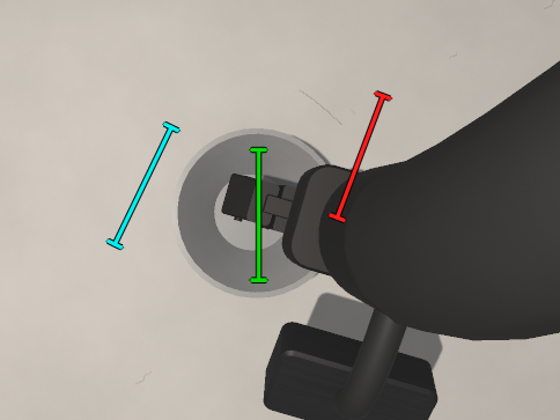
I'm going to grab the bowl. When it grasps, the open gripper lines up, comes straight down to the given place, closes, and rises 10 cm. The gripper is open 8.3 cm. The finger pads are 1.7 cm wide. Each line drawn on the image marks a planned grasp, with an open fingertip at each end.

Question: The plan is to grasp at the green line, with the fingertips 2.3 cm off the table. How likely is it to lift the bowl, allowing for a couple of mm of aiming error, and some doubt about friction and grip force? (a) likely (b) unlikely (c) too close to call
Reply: b
